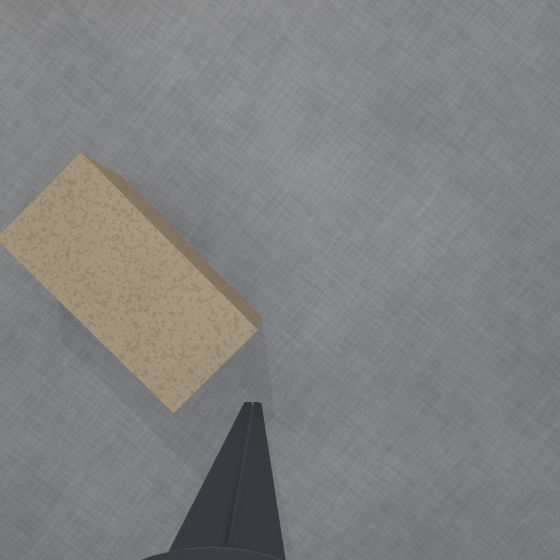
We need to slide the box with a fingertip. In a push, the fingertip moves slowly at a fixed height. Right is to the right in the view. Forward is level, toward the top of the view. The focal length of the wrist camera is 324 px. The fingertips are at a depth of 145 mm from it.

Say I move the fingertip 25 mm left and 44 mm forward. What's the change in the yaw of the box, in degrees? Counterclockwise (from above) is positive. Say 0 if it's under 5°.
7
